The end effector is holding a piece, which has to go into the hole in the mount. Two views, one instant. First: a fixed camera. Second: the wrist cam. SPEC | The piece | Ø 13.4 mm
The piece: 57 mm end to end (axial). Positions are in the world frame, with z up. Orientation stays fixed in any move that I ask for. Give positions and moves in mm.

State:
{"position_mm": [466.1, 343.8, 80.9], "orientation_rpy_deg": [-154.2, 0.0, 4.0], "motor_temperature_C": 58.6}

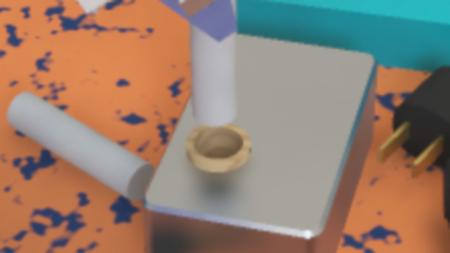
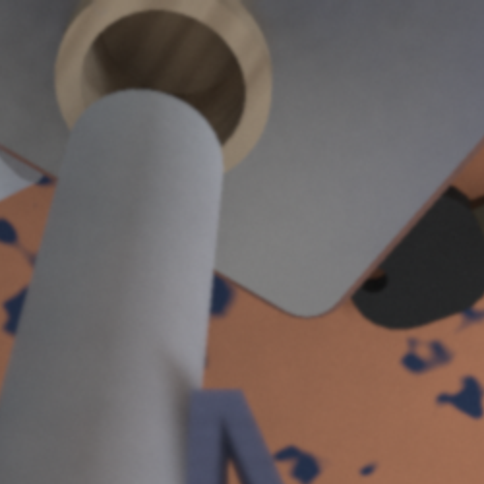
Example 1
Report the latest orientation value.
[-154.2, 0.0, 4.0]
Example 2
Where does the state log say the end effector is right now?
[466.1, 343.8, 80.9]
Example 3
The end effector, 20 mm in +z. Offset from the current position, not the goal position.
[0.0, 0.0, 20.0]
